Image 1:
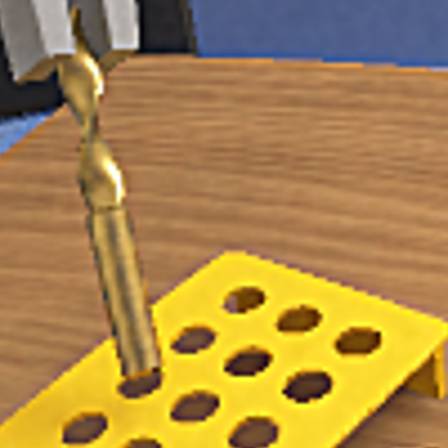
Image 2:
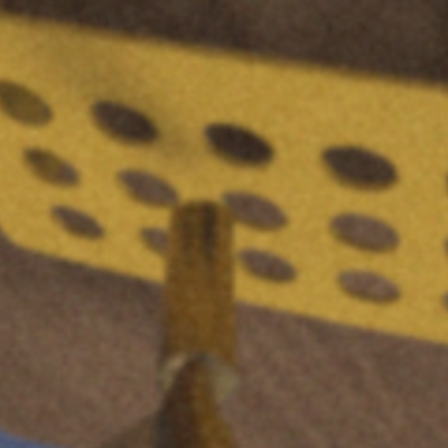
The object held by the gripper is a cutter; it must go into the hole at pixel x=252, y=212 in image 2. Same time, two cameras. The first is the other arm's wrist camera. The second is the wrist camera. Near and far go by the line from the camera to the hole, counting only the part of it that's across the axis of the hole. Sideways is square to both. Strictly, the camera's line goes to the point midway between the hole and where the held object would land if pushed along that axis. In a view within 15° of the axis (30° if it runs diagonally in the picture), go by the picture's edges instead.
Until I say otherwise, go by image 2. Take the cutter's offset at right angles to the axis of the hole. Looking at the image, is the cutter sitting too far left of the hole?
Yes
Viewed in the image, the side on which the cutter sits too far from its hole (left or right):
Left
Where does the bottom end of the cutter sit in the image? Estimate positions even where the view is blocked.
[200, 223]
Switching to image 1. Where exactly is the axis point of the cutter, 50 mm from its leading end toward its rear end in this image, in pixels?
[94, 149]
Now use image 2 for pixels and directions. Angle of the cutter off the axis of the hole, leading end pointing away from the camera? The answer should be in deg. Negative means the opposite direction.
+32
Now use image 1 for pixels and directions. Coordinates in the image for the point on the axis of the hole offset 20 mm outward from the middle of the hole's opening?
[173, 332]
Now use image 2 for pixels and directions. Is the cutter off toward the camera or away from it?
toward
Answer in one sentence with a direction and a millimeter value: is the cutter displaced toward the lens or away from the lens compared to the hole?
It is displaced 7.2 mm toward the lens.
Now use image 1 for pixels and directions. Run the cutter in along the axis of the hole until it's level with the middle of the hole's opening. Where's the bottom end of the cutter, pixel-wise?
[153, 404]
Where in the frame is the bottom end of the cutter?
[144, 374]
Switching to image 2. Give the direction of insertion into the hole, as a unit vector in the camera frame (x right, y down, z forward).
[0.31, -0.71, 0.63]
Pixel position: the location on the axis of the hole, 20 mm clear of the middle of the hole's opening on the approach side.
[211, 324]
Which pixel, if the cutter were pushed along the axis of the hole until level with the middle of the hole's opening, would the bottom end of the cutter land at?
[219, 176]
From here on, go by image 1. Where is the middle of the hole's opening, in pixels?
[194, 406]
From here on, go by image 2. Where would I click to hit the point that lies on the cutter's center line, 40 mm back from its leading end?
[196, 407]
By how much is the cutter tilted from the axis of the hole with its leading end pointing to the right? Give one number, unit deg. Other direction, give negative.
-11
